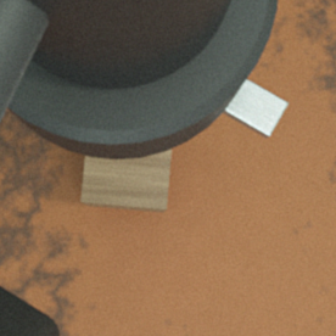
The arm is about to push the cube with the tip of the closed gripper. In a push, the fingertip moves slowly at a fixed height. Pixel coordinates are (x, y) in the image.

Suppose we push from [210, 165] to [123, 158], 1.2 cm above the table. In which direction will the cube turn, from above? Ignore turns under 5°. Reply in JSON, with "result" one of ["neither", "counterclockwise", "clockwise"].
{"result": "counterclockwise"}
